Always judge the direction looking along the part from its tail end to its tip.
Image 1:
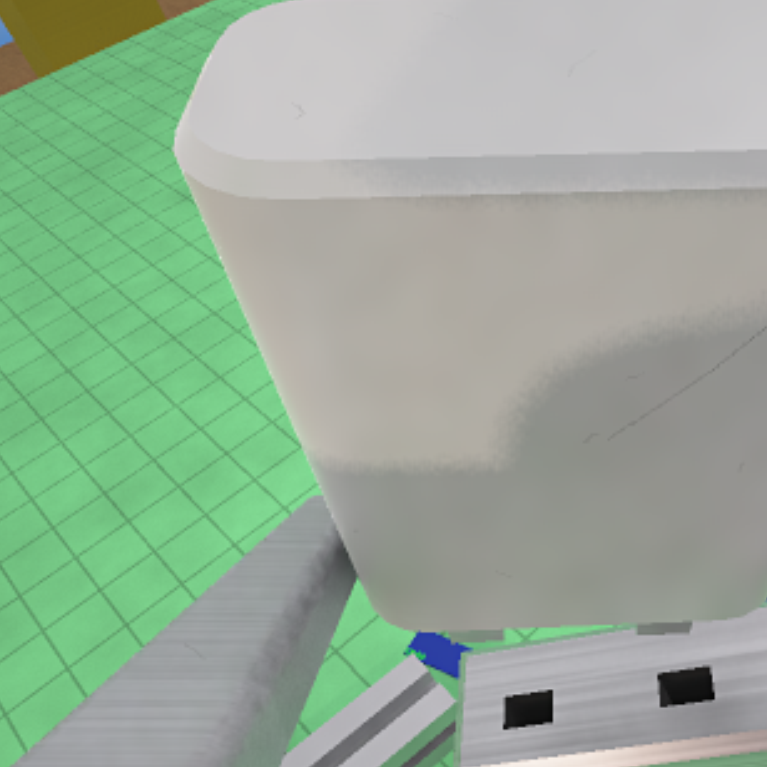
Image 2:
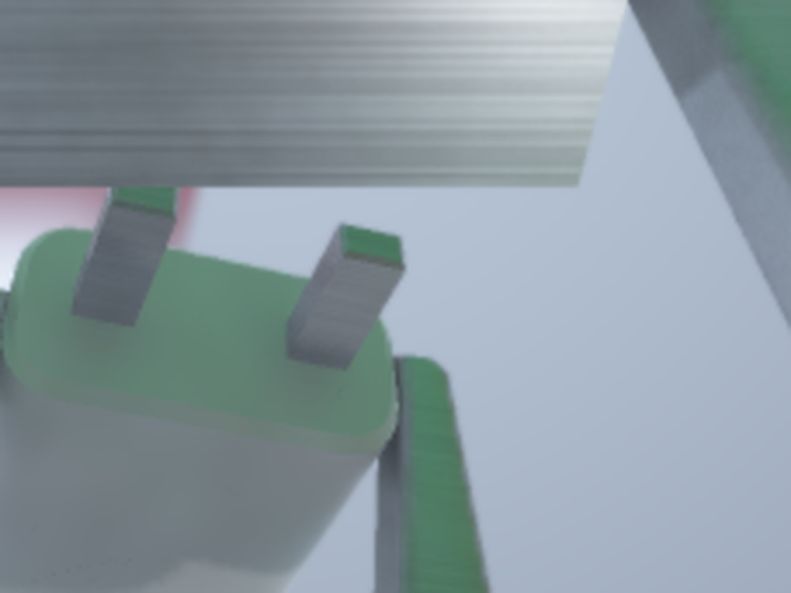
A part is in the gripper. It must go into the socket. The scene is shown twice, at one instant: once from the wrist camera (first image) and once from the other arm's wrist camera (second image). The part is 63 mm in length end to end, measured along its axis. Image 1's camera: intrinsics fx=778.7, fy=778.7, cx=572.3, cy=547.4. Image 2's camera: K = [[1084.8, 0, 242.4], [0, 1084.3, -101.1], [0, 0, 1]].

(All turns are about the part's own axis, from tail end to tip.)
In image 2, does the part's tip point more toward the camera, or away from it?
toward

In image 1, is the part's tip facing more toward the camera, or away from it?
away

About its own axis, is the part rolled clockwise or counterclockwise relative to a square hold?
counterclockwise

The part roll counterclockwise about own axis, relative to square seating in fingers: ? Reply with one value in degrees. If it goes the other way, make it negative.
2.7
